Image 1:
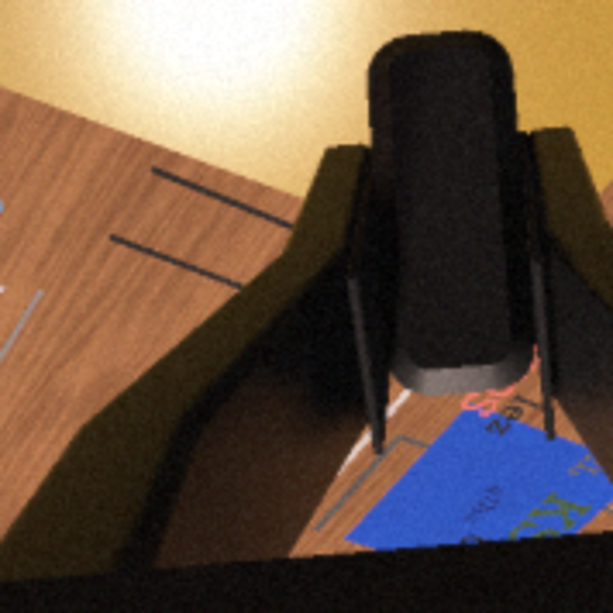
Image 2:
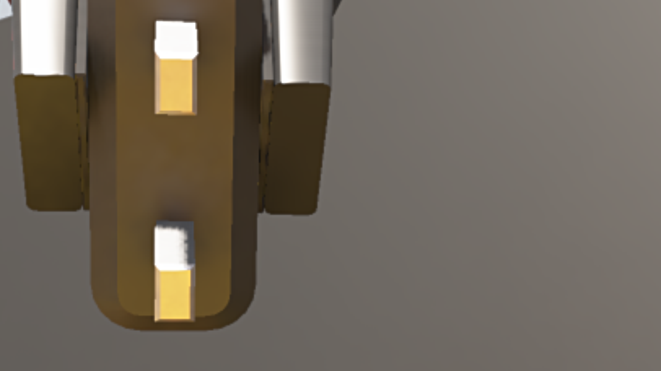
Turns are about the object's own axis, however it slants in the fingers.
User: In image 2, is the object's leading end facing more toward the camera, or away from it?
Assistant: toward
